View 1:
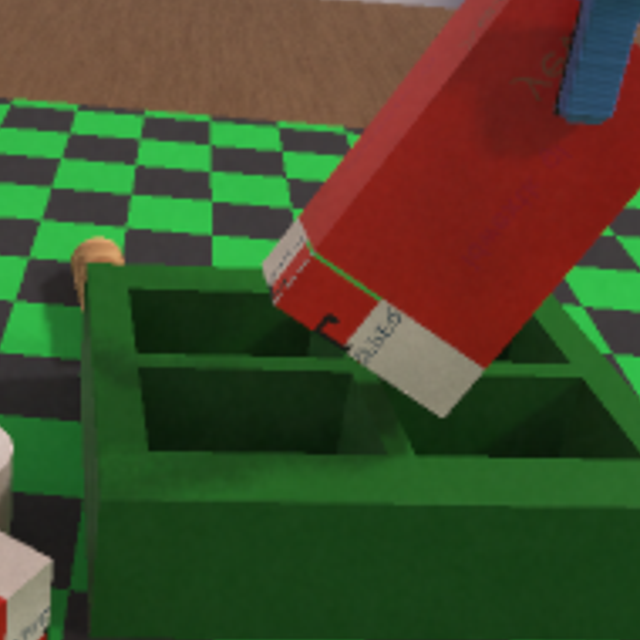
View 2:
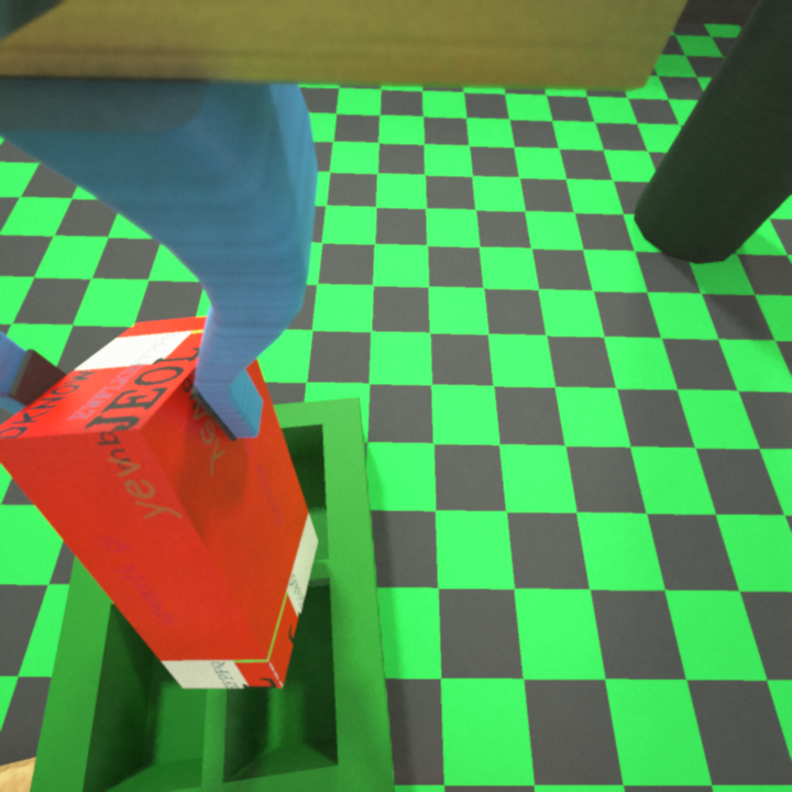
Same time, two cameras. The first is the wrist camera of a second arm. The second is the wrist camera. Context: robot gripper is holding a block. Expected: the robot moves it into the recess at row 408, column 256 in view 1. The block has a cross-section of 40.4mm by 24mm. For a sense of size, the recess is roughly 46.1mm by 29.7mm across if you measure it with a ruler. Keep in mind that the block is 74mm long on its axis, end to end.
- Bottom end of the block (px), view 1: (348, 338)
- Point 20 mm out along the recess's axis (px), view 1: (268, 322)
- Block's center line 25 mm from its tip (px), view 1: (428, 239)
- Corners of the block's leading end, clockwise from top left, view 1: (261, 264), (415, 369), (442, 419), (272, 303)
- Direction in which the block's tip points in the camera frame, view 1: [-0.57, 0.78, 0.25]
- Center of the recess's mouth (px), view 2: (281, 671)
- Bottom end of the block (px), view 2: (259, 604)
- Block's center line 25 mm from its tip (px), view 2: (228, 544)
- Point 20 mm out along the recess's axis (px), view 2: (263, 680)
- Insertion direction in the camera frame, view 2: [-0.03, 0.44, 0.90]
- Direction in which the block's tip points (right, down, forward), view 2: [0.12, 0.83, 0.54]
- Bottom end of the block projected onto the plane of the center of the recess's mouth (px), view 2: (272, 605)
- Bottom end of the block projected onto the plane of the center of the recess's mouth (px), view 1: (337, 403)
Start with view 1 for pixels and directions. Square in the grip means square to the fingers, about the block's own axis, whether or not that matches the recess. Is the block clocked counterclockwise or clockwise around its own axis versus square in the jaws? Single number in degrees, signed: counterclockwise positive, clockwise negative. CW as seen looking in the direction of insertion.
-4
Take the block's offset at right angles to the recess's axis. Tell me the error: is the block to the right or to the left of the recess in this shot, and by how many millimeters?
To the right, 15.7 millimeters
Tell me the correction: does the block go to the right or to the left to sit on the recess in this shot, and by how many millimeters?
To the left, 15.7 millimeters
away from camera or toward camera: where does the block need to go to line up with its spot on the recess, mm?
toward camera, 7.1 mm
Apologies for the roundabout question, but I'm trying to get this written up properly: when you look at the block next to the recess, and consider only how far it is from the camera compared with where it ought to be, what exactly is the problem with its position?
It's too far from the camera
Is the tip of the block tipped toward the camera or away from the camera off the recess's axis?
Toward
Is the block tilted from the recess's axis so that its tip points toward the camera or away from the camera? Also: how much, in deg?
15 degrees toward
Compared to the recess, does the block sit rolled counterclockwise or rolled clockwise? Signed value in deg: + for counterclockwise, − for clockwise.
-8
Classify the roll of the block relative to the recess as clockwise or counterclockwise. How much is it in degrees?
8 degrees clockwise
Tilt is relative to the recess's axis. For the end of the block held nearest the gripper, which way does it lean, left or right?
right
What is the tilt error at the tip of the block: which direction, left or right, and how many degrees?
Left, 28°
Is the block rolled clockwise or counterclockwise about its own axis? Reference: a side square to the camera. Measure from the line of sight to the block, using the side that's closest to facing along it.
Counterclockwise
